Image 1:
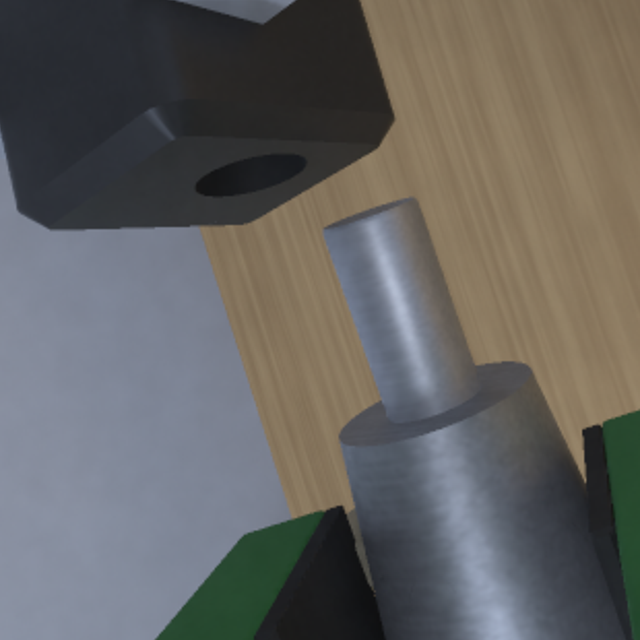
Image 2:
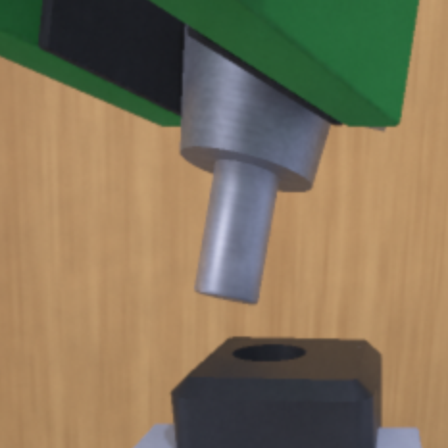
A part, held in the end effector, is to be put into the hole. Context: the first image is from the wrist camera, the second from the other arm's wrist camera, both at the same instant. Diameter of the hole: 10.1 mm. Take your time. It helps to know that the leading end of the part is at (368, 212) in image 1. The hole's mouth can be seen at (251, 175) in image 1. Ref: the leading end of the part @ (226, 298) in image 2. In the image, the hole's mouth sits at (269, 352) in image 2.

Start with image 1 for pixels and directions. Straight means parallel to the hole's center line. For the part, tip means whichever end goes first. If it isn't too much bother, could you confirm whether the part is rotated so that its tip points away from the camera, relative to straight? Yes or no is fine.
No
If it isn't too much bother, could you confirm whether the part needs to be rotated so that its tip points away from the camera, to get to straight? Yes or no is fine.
Yes
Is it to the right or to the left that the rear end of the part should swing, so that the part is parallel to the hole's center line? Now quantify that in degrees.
left, 4°
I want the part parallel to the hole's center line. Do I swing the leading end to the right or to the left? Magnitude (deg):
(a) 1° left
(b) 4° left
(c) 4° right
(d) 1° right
c
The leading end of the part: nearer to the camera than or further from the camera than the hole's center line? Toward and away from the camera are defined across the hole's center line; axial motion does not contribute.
nearer
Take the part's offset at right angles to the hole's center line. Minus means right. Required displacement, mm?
9.1 mm
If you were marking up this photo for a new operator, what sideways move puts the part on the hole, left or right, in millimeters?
Left, 9.1 mm
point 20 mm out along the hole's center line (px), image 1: (309, 392)
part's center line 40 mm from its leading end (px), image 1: (512, 622)
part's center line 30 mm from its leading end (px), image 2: (262, 85)
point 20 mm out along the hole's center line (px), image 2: (261, 200)
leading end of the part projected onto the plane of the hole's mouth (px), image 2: (229, 342)
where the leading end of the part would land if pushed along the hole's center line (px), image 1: (349, 146)
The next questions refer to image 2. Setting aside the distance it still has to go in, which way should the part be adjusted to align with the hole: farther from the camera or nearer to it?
Nearer
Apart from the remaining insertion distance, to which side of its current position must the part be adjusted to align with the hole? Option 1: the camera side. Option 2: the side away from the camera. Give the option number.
1
